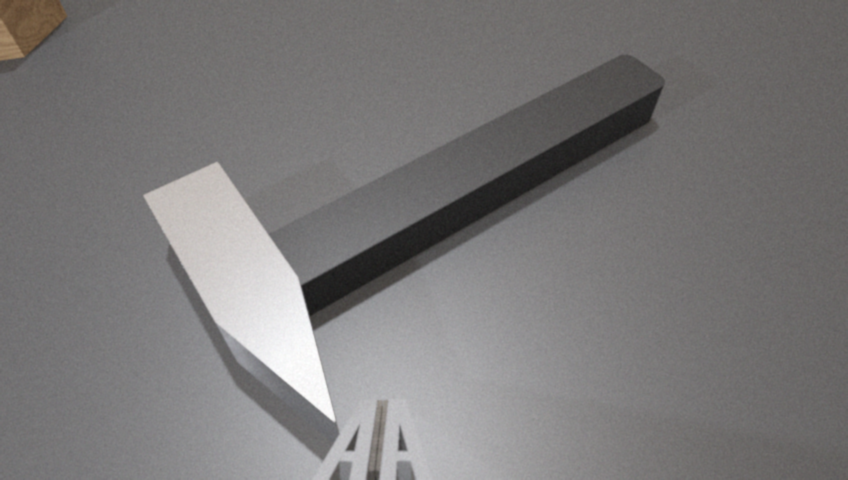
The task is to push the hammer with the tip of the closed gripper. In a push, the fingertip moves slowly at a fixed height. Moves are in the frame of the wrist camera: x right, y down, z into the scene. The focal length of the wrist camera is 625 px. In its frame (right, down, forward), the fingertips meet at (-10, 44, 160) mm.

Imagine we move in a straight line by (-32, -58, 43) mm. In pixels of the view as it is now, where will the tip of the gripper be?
(294, 196)

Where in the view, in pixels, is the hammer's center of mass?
(270, 270)

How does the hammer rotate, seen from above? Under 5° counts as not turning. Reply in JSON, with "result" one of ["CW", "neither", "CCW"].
{"result": "CCW"}
